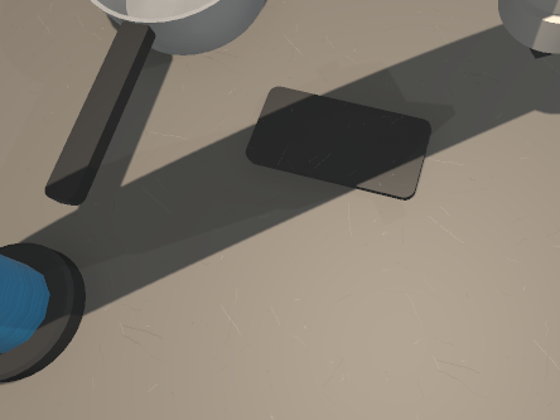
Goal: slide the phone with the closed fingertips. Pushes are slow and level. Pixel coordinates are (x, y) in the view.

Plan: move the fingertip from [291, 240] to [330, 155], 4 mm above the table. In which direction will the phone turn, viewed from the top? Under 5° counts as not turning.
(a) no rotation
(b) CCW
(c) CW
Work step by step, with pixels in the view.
In the view, it goes mostly up.
The center of mass is at [339, 141].
The push's line passes through the center of mass.
Pushing up, through the center of mass, slides it with almost no turn.
Answer: a
